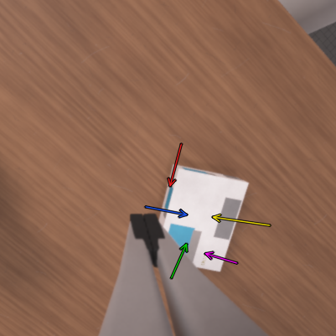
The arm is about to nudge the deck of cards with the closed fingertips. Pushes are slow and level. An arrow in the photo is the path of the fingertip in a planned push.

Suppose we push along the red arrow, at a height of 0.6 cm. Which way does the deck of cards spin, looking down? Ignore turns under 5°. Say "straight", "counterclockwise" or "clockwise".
counterclockwise
